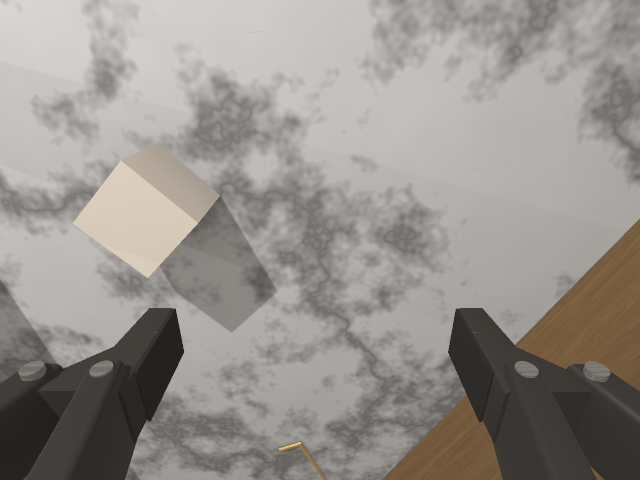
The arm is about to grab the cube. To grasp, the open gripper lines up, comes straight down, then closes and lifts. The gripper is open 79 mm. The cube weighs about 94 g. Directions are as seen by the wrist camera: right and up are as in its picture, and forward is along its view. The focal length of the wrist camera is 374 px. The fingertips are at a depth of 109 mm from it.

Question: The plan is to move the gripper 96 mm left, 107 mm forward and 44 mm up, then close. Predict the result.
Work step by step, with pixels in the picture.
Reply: Open fingertips: (84, 209) and (220, 209)
Their height above the table: 26 mm
Way in: clear.
The fingers overlap it by 21 mm from their tips.
Width at the pads: 66 mm
Once gripped, the pads press on it head-on.
Weight: about 94 g
Center of mass: (153, 208), 1 mm horizontally from the middle of where it's gripped
The pads can hold that.
Answer: It's held firmly, and lifts cleanly.

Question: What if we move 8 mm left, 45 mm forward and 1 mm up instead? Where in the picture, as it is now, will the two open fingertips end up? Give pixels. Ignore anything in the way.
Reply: (202, 301) and (394, 301)

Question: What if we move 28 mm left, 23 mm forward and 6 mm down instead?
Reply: (125, 332) and (349, 332)
